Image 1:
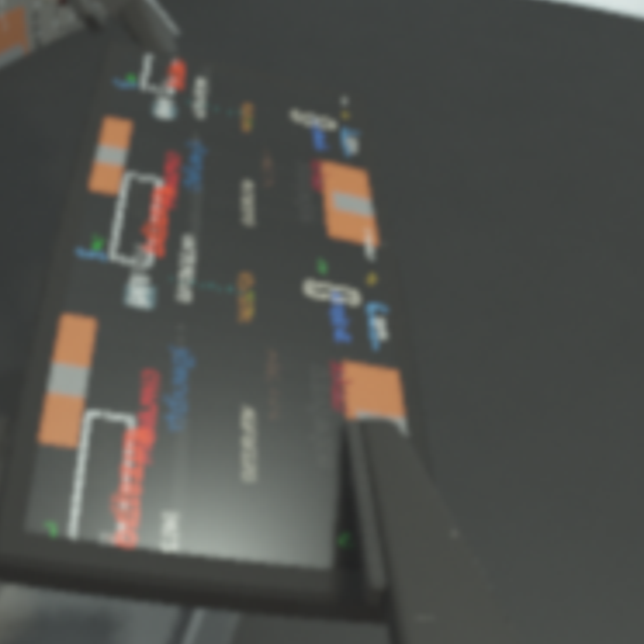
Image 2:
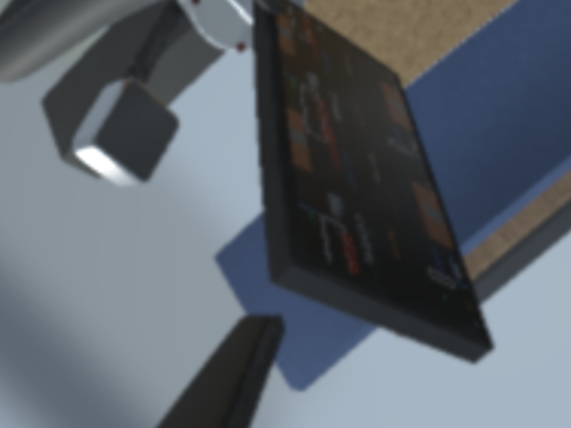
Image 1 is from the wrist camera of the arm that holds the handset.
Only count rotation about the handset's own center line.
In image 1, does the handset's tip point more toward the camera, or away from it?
away
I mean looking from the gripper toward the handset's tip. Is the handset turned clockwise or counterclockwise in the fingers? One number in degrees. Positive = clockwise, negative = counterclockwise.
15
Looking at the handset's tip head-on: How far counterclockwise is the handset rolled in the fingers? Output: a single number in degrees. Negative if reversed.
15
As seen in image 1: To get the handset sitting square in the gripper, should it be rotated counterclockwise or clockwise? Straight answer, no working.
counterclockwise
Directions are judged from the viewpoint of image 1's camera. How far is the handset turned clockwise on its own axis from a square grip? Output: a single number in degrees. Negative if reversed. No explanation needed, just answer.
15
